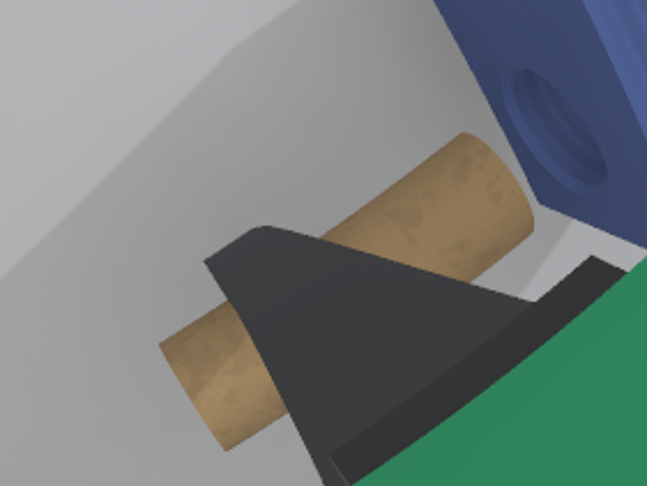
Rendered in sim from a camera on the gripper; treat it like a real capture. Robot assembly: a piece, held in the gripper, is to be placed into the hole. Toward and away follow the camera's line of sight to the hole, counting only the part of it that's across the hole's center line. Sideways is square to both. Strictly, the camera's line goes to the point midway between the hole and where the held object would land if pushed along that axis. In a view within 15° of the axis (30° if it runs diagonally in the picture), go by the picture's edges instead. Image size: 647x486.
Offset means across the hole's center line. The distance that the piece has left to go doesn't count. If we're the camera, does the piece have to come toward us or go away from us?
toward us
